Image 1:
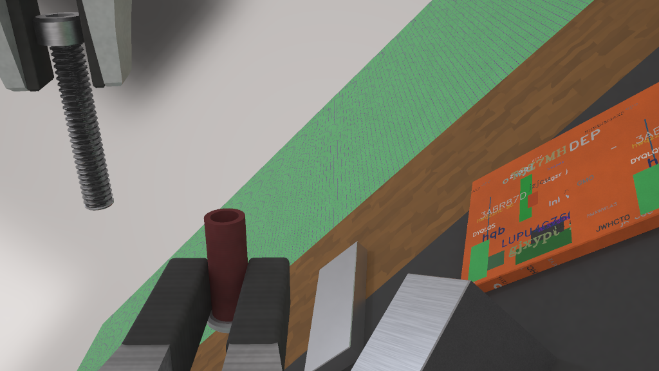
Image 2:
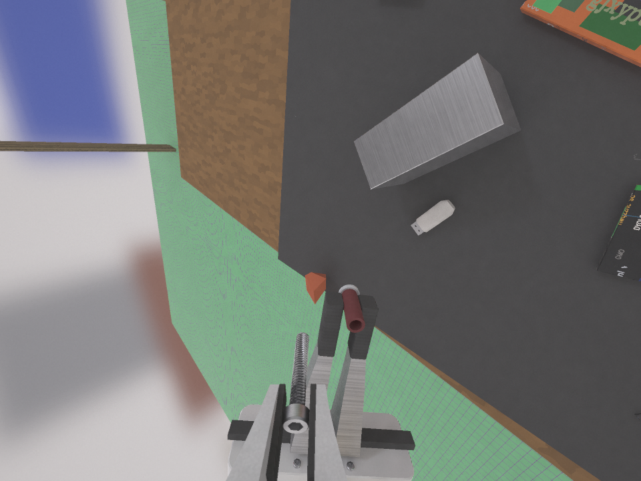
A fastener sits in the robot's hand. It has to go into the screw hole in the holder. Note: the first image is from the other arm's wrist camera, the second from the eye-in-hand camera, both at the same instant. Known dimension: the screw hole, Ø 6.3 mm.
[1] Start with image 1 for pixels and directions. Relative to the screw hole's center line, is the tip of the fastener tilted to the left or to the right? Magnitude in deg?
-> 2 degrees right
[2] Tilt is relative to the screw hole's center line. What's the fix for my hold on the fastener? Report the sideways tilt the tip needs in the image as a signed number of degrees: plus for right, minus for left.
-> -2°
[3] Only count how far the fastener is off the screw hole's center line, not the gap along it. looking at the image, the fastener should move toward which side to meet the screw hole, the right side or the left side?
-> the right side
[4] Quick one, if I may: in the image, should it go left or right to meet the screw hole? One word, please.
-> right
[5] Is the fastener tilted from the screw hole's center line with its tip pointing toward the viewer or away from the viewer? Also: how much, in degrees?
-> 3 degrees away
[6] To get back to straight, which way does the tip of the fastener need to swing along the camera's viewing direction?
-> Toward the camera
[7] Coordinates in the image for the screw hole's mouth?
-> (224, 216)
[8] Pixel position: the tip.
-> (99, 204)
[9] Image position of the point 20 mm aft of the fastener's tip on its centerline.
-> (80, 112)
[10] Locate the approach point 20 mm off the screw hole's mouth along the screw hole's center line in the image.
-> (218, 129)
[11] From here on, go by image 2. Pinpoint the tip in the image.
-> (302, 336)
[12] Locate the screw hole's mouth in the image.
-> (355, 325)
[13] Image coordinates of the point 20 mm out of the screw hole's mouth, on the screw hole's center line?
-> (363, 359)
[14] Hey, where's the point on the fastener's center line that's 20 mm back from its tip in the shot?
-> (299, 375)
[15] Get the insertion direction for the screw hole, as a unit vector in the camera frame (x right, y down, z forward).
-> [-0.03, -0.39, 0.92]
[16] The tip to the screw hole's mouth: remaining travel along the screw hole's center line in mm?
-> 5 mm
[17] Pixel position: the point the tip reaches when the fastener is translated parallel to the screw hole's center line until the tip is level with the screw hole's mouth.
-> (303, 328)
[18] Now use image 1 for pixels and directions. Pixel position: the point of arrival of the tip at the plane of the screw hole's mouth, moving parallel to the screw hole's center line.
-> (103, 226)
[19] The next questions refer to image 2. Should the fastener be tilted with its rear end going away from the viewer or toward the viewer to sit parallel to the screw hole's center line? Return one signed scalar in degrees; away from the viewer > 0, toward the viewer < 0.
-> -3
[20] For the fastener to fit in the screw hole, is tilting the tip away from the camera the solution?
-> Yes
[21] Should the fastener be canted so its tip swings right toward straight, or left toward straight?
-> Left
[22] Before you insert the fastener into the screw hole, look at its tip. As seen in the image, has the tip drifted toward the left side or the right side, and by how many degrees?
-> The right side, 2 degrees
